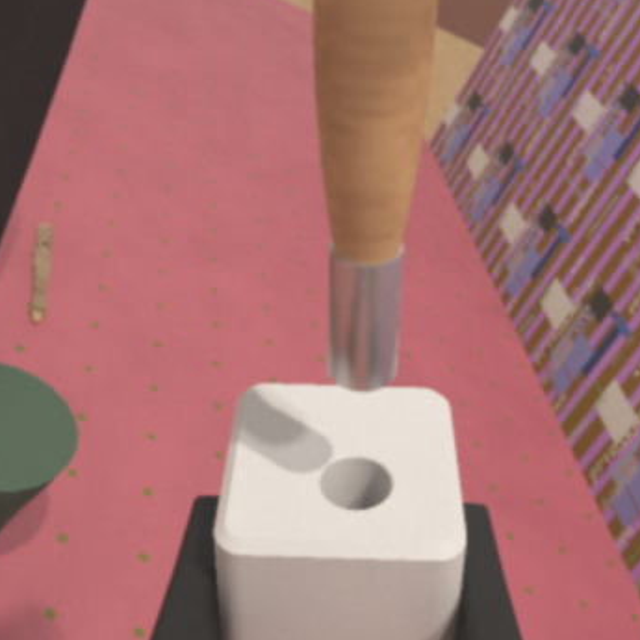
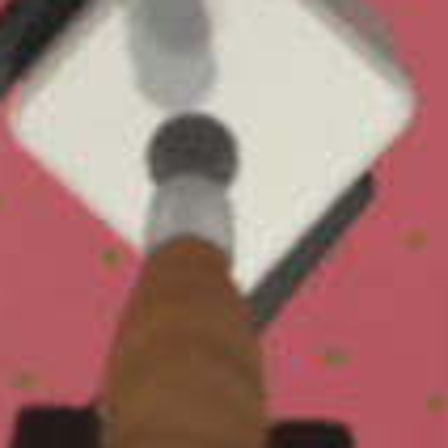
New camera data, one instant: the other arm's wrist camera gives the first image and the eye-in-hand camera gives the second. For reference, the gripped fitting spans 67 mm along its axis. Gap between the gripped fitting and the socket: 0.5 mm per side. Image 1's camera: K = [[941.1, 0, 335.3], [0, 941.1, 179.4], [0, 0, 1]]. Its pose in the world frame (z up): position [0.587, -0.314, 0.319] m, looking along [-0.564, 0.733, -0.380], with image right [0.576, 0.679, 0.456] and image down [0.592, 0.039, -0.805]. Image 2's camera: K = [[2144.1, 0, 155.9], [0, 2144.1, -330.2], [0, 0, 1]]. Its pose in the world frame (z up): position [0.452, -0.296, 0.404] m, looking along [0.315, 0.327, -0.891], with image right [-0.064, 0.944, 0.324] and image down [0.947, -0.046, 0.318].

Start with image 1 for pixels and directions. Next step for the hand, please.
It's lined up and straight, so push it straight in.
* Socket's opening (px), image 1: [355, 481]
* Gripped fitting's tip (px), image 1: [361, 371]
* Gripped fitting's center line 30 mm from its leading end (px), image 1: [371, 98]
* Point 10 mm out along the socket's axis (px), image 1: [357, 410]
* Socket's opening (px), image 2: [192, 158]
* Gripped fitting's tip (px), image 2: [190, 217]
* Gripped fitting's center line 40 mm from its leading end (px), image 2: [182, 421]
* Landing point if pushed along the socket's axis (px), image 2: [192, 162]
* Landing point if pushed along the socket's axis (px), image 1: [357, 483]
